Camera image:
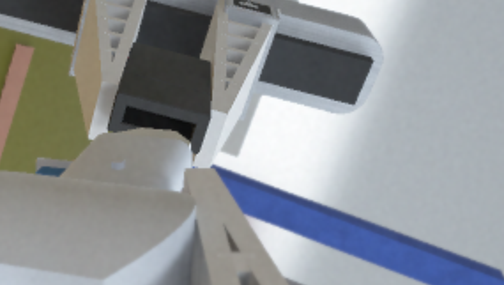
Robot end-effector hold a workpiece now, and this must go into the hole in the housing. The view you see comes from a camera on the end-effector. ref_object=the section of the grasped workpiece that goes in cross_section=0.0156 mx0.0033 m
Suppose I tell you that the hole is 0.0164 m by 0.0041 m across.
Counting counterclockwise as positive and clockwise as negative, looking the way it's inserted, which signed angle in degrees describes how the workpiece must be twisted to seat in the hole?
-13.5°
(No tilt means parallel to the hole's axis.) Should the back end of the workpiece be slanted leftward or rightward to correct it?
It should be slanted rightward.
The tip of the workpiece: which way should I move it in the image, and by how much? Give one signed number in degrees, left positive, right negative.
9.9°
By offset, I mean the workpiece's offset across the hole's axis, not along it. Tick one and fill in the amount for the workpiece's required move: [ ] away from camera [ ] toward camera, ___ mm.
Away from camera, 9 mm
